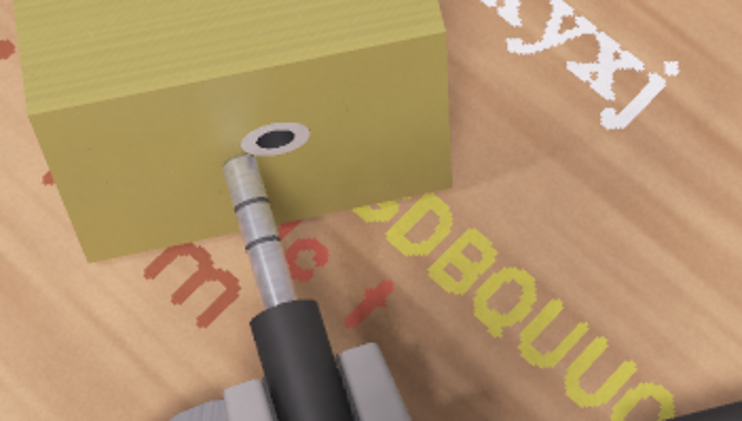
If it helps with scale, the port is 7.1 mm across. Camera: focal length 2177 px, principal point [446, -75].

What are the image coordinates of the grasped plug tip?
[237, 159]

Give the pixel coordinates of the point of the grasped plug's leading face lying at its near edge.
[236, 155]

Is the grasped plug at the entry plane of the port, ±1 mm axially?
Yes

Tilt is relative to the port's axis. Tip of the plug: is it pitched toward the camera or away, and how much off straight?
Toward, 6°

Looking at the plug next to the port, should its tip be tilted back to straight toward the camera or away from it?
Its tip should be tilted back away from the camera.

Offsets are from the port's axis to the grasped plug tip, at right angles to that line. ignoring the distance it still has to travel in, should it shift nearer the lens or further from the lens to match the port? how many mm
nearer the lens, 4.1 mm

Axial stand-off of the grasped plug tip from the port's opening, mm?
0.5 mm

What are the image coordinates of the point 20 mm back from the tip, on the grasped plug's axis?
[268, 261]

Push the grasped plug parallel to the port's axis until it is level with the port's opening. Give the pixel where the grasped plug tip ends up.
[237, 157]

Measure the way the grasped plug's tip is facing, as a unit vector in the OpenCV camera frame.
[-0.31, -0.85, 0.42]

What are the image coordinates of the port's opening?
[275, 139]
